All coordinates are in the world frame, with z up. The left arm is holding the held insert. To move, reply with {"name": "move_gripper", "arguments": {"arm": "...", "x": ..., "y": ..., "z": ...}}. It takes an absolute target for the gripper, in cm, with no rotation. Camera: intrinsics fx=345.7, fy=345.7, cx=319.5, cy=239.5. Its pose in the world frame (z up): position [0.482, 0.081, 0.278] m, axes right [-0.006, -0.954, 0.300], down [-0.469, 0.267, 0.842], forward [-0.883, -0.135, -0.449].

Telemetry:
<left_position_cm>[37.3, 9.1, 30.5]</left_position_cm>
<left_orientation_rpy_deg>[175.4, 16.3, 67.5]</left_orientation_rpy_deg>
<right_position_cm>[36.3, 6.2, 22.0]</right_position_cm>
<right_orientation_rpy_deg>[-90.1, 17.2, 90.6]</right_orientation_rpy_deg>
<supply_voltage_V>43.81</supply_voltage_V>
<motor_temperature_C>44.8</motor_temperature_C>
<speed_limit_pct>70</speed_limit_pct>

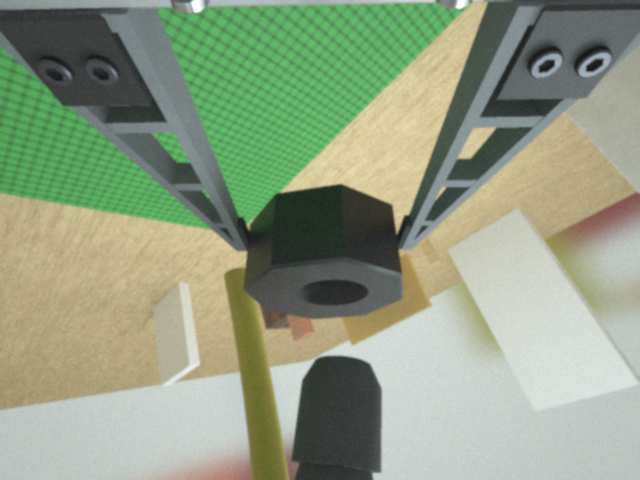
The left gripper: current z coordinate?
30.5 cm

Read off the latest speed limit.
70%
